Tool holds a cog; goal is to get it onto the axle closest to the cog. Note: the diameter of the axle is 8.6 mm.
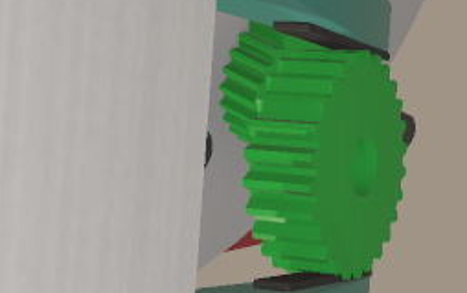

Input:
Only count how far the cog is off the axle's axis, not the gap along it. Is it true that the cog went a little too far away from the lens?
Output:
Yes

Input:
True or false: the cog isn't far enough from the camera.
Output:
False

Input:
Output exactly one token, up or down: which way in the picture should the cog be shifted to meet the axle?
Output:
down

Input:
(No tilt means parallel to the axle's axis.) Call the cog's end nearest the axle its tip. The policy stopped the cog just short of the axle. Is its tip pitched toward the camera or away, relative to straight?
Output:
Its tip is pitched toward the camera.

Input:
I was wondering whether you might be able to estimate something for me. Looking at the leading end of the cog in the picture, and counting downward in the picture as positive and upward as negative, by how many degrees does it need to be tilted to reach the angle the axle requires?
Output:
-21°

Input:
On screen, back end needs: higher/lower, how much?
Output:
Lower, 21°
